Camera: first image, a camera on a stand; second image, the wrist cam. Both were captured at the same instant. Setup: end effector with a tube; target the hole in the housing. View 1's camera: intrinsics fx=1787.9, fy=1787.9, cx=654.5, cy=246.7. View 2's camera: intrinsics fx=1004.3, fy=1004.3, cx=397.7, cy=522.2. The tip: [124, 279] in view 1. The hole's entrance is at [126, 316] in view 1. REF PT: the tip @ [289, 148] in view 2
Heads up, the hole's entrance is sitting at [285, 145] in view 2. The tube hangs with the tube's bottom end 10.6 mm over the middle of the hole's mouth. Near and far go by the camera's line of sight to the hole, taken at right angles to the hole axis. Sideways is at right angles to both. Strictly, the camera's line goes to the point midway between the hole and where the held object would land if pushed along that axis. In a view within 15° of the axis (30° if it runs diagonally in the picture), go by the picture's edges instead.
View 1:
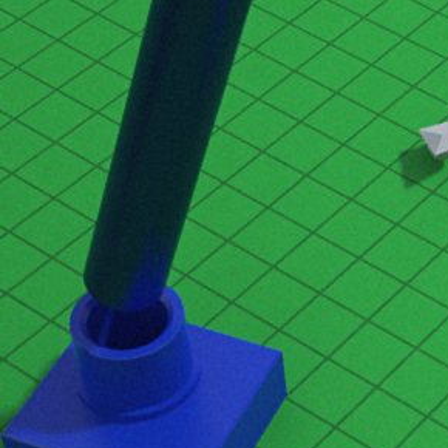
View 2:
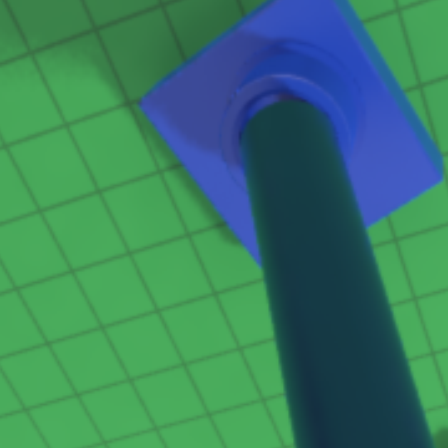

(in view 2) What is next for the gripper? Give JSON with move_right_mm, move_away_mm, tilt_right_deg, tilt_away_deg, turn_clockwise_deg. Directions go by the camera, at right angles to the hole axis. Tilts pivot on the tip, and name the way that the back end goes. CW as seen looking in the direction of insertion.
{"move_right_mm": -1.0, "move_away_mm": 3.2, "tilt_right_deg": -17, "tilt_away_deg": -6, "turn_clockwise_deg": 0}
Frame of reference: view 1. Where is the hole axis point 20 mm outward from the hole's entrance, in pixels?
[116, 263]
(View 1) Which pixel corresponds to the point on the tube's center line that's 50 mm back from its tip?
[160, 150]
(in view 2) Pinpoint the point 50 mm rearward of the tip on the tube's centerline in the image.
[324, 286]
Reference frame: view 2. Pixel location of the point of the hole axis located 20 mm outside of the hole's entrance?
[273, 174]
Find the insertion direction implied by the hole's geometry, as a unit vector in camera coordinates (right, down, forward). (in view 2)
[0.03, -0.60, 0.80]
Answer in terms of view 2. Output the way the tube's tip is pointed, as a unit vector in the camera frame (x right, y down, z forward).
[-0.19, -0.74, 0.65]
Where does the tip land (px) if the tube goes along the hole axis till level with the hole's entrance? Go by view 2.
[294, 133]
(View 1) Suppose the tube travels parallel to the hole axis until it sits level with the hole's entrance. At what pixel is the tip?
[130, 306]
